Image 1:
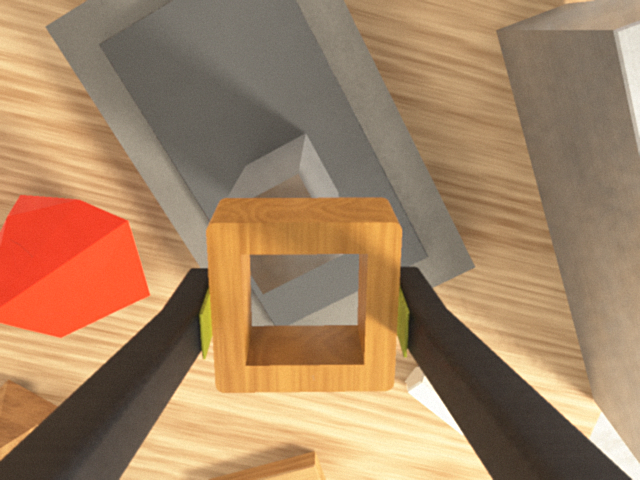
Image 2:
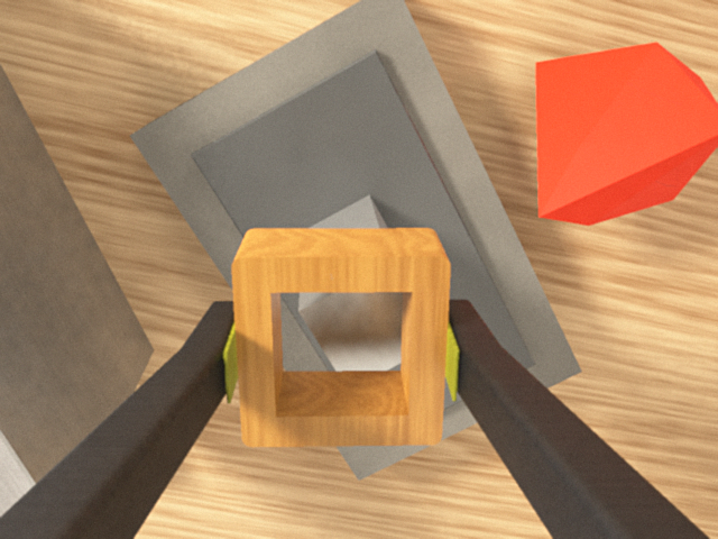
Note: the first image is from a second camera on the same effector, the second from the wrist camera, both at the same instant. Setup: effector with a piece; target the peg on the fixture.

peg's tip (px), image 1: [280, 236]
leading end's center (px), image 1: [304, 276]
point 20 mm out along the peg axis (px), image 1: [273, 266]
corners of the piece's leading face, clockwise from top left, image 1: [217, 197], [390, 197], [383, 348], [225, 350]
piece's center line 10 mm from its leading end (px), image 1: [304, 295]
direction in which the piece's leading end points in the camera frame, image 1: [-0.03, -0.33, 0.94]
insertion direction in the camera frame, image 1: [0.01, -0.32, 0.95]
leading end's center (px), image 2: [341, 316]
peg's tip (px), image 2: [368, 328]
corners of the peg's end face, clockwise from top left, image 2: [298, 311], [389, 263], [435, 345], [348, 389]
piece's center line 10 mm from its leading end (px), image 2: [341, 337]
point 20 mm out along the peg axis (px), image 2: [375, 372]
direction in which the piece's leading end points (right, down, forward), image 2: [-0.03, -0.33, 0.94]
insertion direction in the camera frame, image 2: [-0.06, -0.35, 0.94]
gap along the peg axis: 9 mm
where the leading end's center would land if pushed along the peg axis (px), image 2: [340, 300]
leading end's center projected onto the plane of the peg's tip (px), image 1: [305, 263]
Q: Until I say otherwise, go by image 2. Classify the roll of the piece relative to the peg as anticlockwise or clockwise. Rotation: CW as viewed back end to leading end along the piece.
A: clockwise
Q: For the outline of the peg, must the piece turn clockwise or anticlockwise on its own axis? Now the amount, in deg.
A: 29° anticlockwise
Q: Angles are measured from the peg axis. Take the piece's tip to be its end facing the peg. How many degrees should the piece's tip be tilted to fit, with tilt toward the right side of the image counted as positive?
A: -2°
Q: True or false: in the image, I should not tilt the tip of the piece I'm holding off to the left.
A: False
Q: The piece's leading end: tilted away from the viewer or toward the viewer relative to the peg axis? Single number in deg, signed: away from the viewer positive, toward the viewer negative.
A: 1
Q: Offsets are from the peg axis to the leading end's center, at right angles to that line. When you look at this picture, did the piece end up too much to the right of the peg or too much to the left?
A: left
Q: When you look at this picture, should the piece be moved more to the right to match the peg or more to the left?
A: right
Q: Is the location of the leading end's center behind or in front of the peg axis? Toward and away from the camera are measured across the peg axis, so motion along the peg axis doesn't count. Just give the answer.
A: in front
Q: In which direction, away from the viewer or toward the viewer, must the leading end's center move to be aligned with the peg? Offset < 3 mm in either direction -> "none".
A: away
